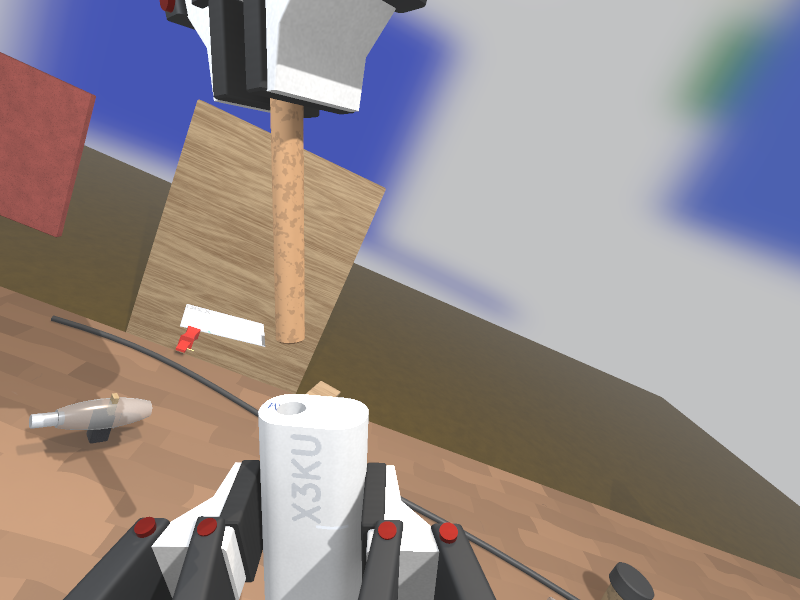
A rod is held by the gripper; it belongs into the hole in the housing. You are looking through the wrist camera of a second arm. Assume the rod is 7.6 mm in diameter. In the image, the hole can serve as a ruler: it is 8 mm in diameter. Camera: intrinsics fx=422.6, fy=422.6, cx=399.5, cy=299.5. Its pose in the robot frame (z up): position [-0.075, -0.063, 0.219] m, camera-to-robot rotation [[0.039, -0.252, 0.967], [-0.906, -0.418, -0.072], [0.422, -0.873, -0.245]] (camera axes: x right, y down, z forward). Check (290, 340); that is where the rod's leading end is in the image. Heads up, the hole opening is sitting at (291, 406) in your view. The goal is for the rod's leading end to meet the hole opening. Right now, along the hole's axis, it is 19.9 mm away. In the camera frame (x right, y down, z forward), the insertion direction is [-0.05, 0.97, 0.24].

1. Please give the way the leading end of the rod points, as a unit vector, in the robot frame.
[-0.01, -0.38, -0.93]
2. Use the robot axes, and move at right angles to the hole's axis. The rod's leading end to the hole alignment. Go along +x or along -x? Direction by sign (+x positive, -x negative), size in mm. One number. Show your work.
Move right ≈ 0.0 mm, along [0.29, -0.89, 0.36]
Move to the far side ≈ 0.0 mm, along [0.96, 0.26, -0.12]
x: 0.0 × 0.29 + 0.0 × 0.96 = 0.0 mm
Answer: 0.0
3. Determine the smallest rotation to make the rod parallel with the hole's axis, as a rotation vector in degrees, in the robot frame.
[0, 0, 0]
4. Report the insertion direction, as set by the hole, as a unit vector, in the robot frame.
[-0.01, -0.38, -0.93]
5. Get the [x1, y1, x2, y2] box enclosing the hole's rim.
[276, 400, 305, 414]
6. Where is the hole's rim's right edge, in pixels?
(305, 405)
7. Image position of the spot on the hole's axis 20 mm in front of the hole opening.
(290, 339)
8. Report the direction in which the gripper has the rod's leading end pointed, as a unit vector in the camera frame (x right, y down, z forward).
[-0.05, 0.97, 0.24]
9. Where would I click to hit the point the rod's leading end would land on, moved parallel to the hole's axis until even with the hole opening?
(291, 406)
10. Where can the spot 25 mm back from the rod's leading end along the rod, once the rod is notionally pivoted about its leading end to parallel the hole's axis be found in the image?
(289, 247)
